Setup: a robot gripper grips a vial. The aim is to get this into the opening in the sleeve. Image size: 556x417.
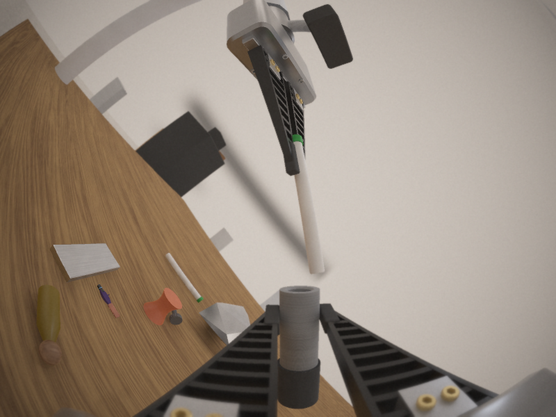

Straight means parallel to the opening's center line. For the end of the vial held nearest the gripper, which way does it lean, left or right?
left

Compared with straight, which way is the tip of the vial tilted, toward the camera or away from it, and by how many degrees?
Toward the camera, 6°

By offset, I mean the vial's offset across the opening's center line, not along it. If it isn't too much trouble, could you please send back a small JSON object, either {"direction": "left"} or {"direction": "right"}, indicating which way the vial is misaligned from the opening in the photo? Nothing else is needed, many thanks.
{"direction": "right"}

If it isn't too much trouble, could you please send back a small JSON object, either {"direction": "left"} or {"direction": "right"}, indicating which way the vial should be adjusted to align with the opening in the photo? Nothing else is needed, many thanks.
{"direction": "left"}

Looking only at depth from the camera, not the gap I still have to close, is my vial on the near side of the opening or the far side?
It's on the far side.
